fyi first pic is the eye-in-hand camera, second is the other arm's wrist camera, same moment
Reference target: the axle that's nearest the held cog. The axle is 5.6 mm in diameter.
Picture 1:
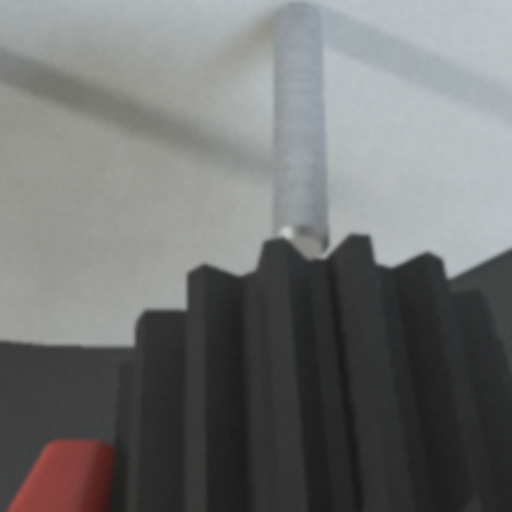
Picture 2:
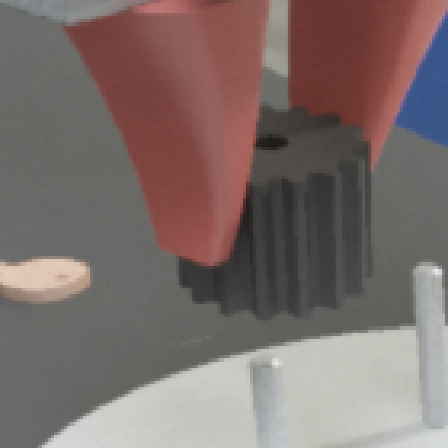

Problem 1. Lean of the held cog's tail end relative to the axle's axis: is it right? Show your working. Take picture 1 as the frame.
Leading end at [313, 371]
10 mm back along its center line: [323, 478]
If it were straight, that would be at [315, 487]
The difference has a component of 8.1 px right
At about 12.92 px/mm, that's 8.1 / 12.92 = 0.6 mm
Its tail end leans asin(0.6 / 10) = 3° that way, so its leading end points left
So: yes
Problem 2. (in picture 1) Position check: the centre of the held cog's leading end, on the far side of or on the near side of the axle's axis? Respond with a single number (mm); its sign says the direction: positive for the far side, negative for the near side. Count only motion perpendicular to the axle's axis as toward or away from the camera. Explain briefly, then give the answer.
Picture 1: leading end at [313, 371], axle at [300, 249]
Picture 2: leading end at [276, 275], axle at [264, 358]
Let g be the gap along the axis, d the offset away from picture 1's camera, and s the offset to the right in picture 1
s ≈ 0.9 mm
In picture 1 it looks 9.9 mm out along the axis: 0.8 g + 0.6 d = 9.9
In picture 2 it looks 3.6 mm across the axis (right is positive): -0.78 d - 0.63 s = 3.6
Solving: g = 16.4 mm, d = -5.3 mm
So: -5.3
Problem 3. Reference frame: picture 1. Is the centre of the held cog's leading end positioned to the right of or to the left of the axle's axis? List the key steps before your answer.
Leading end at [313, 371], axle at [300, 249]
Gap along the axis ≈ 16.4 mm
Pushed straight on, it lands at [309, 214]
Its miss has a component of 9.7 px right
Scale that way ≈ 10.5 px/mm
Offset = 9.7 / 10.5 = 0.9 mm
So: right
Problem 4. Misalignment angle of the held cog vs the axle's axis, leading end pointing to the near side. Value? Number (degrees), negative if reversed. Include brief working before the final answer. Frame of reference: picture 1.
Leading end at [313, 371]
10 mm back along its center line: [323, 478]
If it were straight, that would be at [315, 487]
The difference has a component of 7.9 px to the near side
At about 6.5 px/mm, that's 7.9 / 6.5 = 1.2 mm
Its tail end leans asin(1.2 / 10) = 7° that way, so its leading end points to the far side
So: -7
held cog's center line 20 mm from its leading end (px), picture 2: [271, 164]
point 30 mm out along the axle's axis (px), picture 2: [244, 191]
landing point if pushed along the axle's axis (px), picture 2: [286, 365]
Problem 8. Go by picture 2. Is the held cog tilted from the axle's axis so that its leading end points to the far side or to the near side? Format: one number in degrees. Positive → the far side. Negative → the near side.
+7
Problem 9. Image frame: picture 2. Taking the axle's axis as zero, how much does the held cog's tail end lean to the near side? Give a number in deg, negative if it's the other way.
+7
